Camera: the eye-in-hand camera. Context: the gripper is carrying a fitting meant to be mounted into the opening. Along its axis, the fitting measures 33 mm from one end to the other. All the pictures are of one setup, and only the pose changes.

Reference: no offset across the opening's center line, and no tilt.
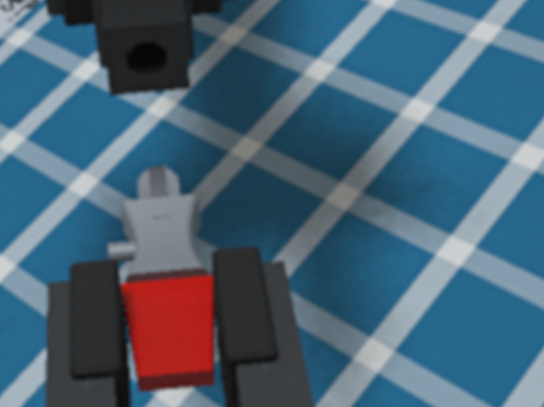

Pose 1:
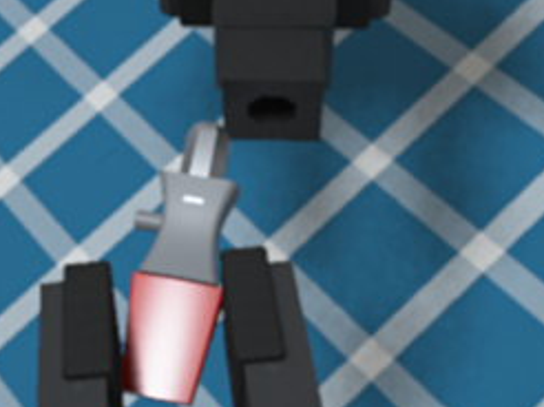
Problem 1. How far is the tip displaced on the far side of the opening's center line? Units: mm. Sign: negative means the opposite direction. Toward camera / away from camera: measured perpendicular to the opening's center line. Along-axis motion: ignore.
0
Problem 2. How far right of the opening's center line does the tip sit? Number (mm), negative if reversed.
-7
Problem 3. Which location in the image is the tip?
(211, 128)
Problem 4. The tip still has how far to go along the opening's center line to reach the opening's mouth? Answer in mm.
3 mm

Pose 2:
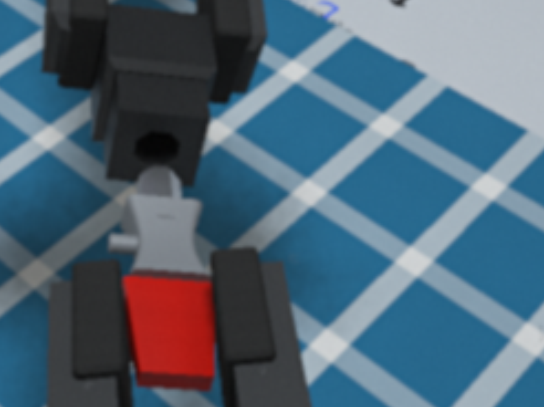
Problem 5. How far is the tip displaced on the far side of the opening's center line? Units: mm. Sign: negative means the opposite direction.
0
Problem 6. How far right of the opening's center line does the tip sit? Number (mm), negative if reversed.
0
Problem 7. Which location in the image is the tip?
(157, 176)
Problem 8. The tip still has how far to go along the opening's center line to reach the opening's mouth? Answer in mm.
5 mm

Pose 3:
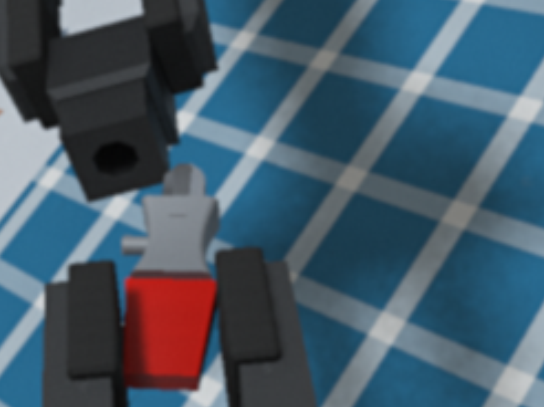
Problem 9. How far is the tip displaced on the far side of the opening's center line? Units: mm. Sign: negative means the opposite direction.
-3
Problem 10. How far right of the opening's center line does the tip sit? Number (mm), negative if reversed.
9
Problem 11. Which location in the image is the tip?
(186, 174)
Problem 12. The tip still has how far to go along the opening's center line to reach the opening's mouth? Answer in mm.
8 mm
